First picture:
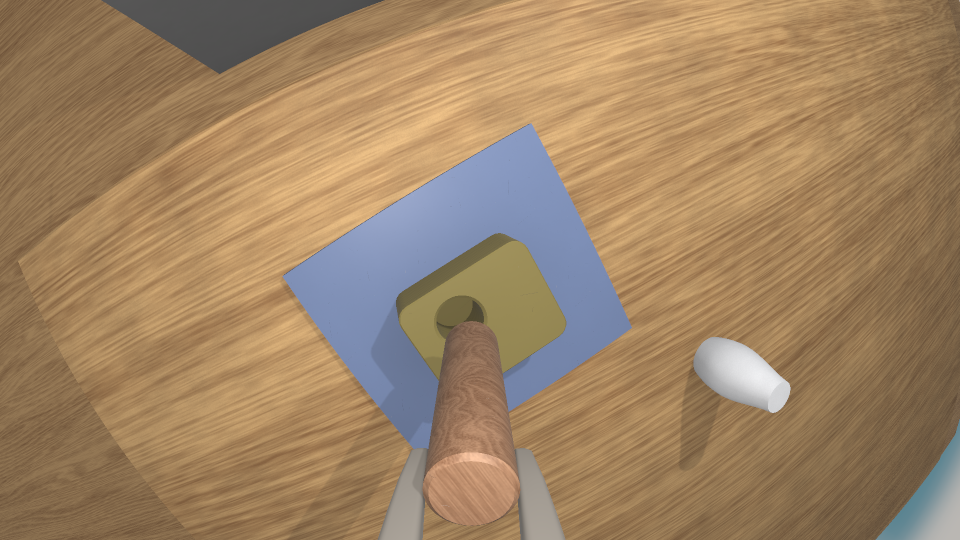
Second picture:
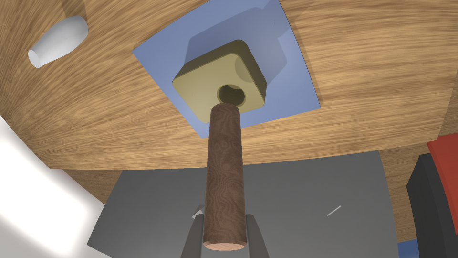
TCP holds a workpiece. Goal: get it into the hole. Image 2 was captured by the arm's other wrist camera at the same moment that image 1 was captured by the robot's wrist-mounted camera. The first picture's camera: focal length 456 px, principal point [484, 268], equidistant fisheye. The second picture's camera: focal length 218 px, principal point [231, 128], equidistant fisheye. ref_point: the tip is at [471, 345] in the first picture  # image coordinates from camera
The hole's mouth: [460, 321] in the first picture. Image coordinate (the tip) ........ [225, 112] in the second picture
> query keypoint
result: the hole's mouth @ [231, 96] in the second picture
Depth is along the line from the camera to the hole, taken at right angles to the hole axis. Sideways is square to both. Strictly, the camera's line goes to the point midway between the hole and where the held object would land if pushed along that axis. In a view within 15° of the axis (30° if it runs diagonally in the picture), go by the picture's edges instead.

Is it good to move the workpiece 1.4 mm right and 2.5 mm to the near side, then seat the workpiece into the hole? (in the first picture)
Not yet. Swing the workpiece's back end 10 degrees right and 7 degrees to the far side, pivoting on its tip. Then make that move, and slide it straight in.
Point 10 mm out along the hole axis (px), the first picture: [464, 327]
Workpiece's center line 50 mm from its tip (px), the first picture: [471, 391]
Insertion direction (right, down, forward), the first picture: [-0.24, -0.20, 0.95]
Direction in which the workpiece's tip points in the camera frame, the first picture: [-0.03, -0.19, 0.98]
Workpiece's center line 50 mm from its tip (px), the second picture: [224, 160]
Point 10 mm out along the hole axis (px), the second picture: [229, 102]
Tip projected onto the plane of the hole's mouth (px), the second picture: [231, 94]
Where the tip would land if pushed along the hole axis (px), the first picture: [460, 326]
